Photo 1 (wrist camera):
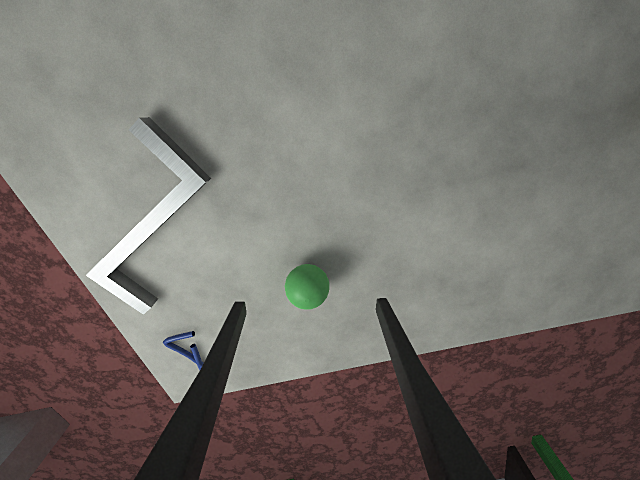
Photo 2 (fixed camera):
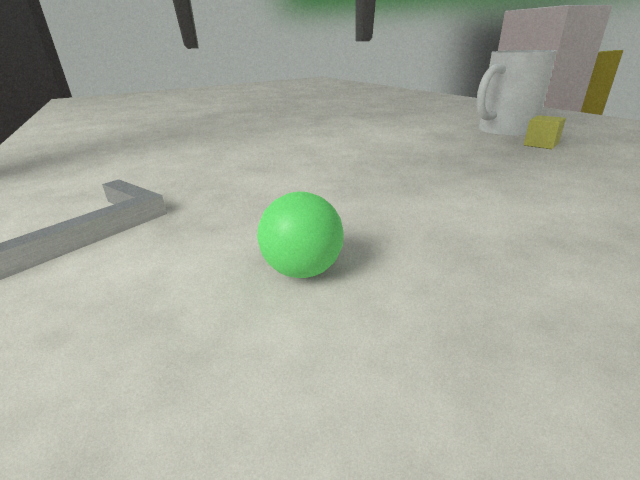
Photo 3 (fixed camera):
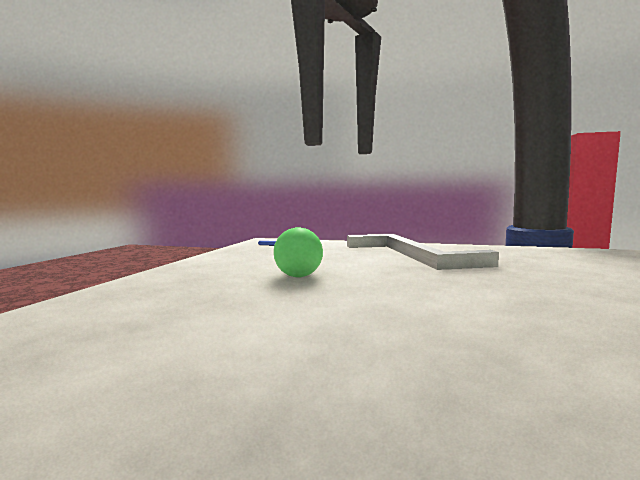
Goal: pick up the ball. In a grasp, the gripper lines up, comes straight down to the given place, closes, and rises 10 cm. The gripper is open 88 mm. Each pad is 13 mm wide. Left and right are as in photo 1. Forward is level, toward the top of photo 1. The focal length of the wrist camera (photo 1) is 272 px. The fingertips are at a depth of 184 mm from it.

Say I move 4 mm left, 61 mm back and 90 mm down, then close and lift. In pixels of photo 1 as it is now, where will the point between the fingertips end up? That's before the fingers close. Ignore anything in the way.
[307, 296]

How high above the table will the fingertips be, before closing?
26 mm

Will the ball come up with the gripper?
Yes
